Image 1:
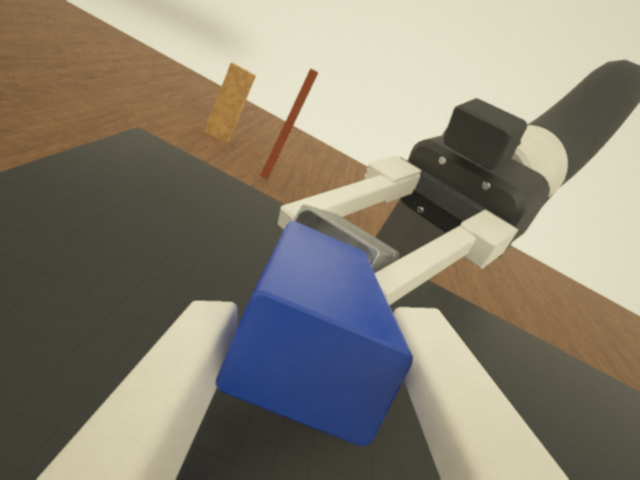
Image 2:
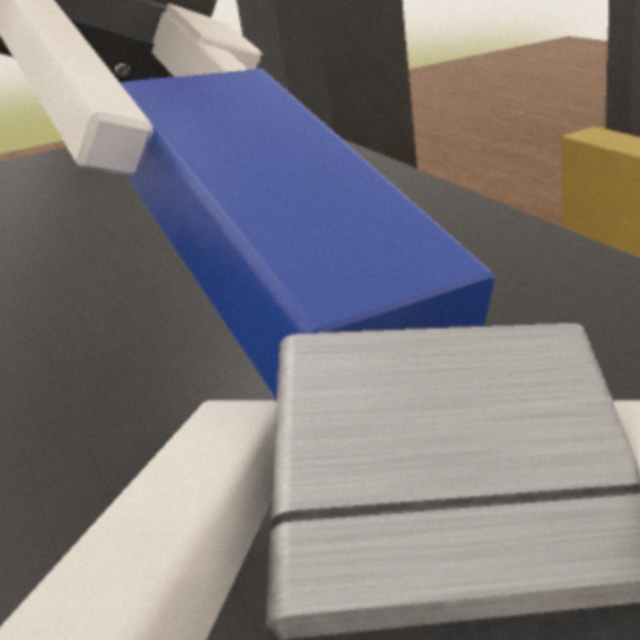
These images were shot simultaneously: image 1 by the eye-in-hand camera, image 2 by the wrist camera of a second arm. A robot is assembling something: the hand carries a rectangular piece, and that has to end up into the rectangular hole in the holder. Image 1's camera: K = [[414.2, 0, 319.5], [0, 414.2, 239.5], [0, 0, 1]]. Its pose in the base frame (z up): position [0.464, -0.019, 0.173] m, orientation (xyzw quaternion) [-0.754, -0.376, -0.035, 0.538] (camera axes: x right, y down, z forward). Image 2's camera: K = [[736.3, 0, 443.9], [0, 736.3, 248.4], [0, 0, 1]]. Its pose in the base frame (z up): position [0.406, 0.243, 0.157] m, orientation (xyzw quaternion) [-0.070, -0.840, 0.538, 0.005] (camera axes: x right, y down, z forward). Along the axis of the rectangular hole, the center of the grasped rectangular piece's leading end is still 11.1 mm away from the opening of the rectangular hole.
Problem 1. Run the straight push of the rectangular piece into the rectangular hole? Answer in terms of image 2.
Not yet. Tilt the rectangular piece's tail end 27° right and 4° farther from the camera, pivoting on its leading end. Twist it 5° clockwise, as seen from its tail end. Shift the rectangular piece 3.4 mm right. Then push it straight in.
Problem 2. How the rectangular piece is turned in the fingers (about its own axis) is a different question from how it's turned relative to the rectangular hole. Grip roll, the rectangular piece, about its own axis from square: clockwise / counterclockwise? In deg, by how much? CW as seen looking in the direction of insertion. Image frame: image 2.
22° clockwise
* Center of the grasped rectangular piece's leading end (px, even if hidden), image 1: (317, 261)
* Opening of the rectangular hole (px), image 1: (322, 256)
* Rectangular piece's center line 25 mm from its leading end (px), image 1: (316, 277)
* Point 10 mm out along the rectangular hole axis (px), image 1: (313, 256)
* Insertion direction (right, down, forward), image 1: [0.40, 0.05, 0.91]
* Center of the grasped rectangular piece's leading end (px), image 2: (403, 356)
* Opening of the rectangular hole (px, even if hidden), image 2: (430, 402)
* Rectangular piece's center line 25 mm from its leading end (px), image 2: (333, 277)
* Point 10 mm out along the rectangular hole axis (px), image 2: (423, 357)
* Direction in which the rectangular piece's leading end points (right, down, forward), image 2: [0.58, 0.53, -0.62]
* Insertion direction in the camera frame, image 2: [0.14, 0.62, -0.77]
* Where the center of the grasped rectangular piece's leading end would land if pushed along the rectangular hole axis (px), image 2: (410, 406)
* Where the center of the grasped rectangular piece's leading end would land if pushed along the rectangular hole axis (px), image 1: (326, 261)
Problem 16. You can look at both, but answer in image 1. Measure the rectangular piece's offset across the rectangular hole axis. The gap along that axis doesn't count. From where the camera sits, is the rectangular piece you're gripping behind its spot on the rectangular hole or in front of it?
In front
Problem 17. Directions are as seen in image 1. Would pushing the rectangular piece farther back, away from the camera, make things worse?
No
